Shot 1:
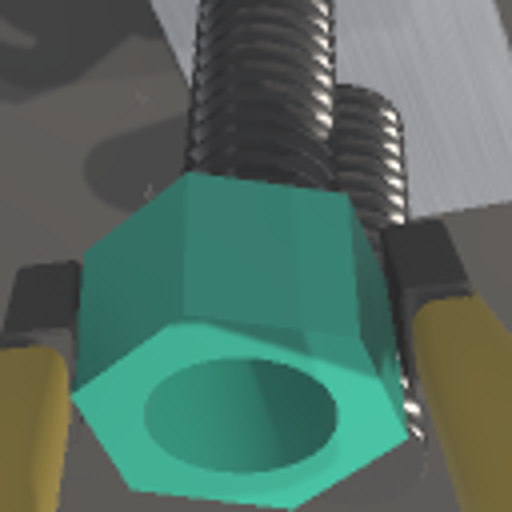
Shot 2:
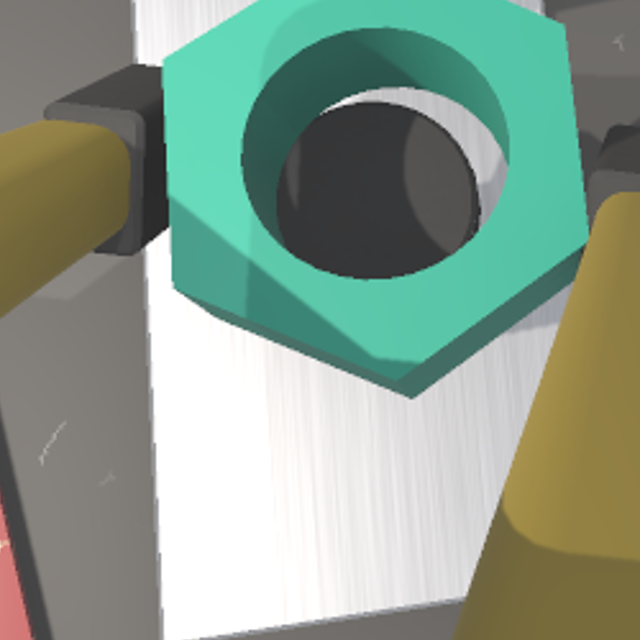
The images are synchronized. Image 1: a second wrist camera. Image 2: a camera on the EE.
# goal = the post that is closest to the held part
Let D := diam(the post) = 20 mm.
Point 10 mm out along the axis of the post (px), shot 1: [255, 339]
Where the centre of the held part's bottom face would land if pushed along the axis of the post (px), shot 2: [396, 199]
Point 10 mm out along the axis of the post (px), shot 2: [364, 180]
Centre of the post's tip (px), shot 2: [371, 201]
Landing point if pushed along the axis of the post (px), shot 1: [240, 261]
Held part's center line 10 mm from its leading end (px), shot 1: [240, 353]
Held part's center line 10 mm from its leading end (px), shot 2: [385, 171]
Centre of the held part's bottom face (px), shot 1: [239, 270]
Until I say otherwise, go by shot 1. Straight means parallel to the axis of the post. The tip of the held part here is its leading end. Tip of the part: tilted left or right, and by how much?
Left by 3°
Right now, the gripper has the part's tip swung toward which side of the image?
Left
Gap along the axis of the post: 1 mm
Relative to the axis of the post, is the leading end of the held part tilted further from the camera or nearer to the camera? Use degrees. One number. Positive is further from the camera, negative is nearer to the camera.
-2
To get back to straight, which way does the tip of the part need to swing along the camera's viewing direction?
Away from the camera
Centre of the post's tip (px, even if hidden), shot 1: [257, 258]
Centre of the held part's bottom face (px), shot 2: [395, 197]
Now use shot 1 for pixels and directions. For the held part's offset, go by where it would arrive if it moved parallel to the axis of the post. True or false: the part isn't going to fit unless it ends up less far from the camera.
True
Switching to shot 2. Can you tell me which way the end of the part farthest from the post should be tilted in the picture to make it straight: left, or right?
Right
